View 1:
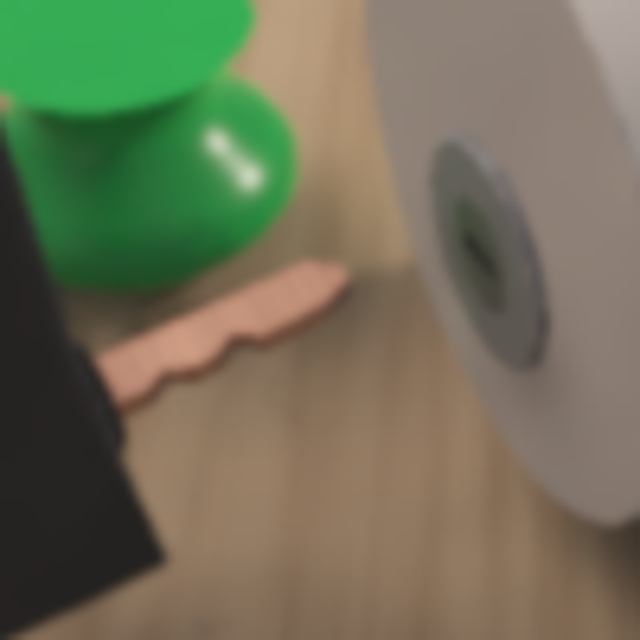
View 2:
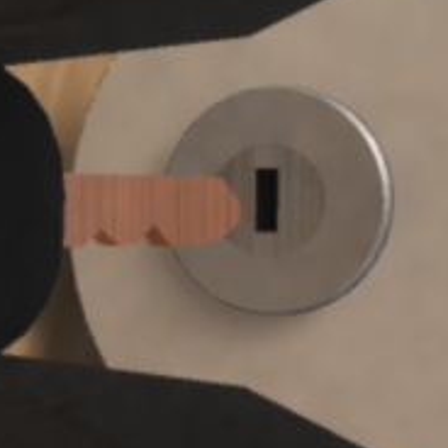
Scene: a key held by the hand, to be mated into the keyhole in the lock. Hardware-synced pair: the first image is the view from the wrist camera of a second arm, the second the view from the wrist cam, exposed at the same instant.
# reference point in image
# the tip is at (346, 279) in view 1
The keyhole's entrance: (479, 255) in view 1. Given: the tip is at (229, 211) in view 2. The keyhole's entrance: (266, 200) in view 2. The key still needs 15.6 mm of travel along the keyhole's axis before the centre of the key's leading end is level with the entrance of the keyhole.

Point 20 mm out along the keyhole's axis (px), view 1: (304, 311)
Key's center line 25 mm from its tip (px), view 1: (120, 384)
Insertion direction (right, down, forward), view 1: [0.91, -0.30, 0.29]
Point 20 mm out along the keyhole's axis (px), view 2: (174, 198)
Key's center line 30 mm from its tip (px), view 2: (19, 210)
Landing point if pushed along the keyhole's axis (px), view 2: (299, 212)
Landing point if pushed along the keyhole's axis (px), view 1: (484, 234)
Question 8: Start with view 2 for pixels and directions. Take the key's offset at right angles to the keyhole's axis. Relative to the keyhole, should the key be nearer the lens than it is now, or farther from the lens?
Farther
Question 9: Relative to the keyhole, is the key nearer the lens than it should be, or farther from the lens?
Nearer
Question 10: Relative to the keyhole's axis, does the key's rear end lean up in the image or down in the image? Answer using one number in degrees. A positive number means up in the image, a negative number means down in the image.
0
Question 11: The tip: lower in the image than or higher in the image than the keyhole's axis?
Lower
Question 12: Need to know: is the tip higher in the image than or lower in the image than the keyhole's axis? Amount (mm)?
Lower, 1.3 mm
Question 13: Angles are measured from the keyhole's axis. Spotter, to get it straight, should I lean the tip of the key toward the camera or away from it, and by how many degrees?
Away from the camera, 9°
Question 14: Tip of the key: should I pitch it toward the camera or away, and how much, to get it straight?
Away, 9°
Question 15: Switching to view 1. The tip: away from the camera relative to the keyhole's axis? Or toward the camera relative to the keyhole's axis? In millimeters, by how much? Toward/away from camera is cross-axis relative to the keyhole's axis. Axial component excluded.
Toward, 3.5 mm
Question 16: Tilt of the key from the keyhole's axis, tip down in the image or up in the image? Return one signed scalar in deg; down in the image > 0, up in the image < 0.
-7
